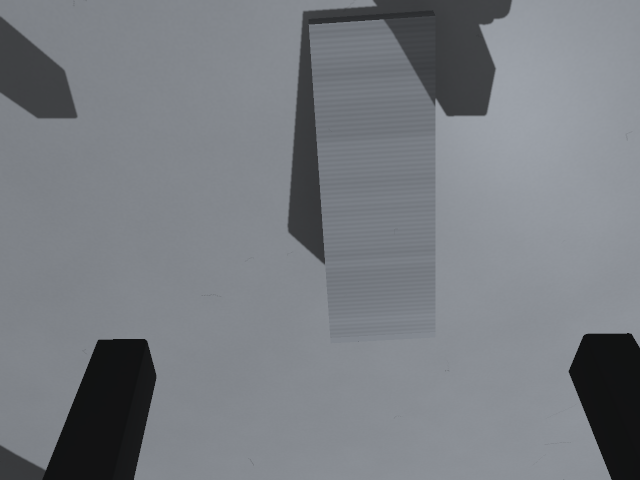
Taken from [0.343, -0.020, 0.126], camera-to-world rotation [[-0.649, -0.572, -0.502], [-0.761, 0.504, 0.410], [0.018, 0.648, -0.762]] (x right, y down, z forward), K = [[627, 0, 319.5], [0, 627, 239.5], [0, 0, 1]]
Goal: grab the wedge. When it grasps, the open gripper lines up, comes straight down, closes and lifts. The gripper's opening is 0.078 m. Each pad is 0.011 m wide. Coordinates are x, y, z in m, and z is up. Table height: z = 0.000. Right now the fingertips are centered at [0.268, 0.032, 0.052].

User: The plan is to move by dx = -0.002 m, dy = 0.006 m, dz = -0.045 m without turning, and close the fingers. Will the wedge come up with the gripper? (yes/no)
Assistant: yes

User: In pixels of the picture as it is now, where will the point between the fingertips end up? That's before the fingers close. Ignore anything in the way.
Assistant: [336, 226]

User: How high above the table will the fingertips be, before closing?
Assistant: 0.007 m

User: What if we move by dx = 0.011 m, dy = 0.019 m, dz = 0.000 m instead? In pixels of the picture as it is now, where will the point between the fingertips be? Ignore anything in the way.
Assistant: [251, 370]

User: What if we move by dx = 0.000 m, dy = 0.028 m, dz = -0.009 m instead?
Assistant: [258, 379]
